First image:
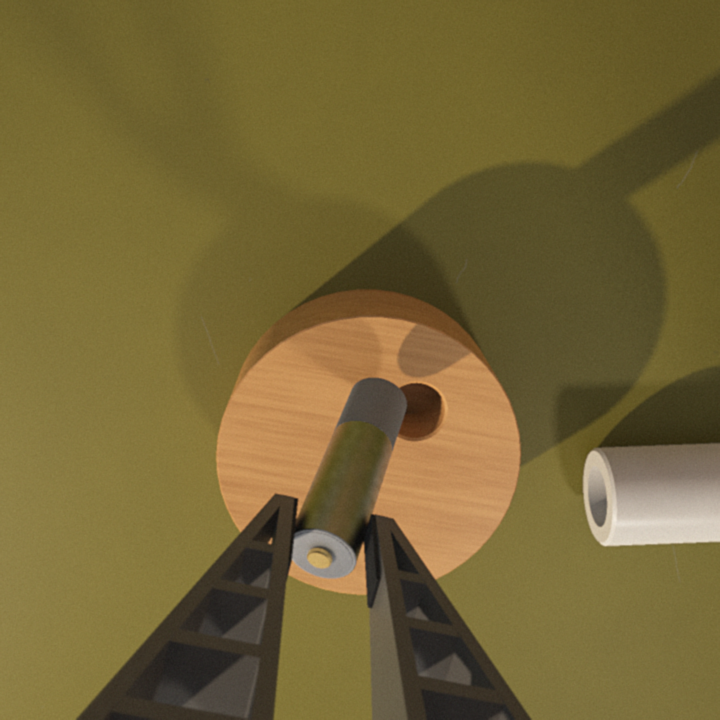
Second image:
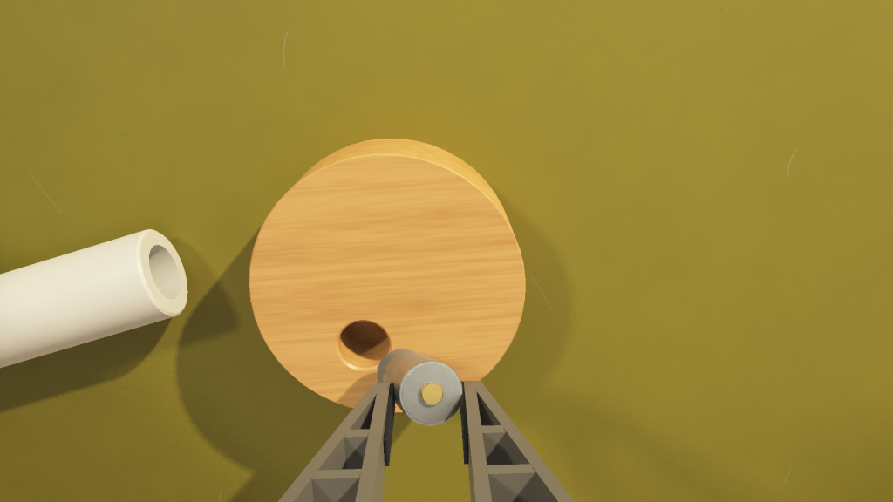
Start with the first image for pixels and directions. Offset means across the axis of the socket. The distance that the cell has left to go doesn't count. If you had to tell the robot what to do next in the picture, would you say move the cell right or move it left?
I'd say move it right.
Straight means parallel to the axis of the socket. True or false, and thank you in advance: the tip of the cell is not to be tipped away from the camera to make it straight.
False
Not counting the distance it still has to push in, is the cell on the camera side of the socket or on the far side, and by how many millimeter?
On the camera side, 9.1 mm.
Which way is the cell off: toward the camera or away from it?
Toward the camera, 9.1 mm.
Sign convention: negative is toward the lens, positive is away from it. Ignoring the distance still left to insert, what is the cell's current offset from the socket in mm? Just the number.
-9.1
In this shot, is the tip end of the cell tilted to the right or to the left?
It's tilted to the right.
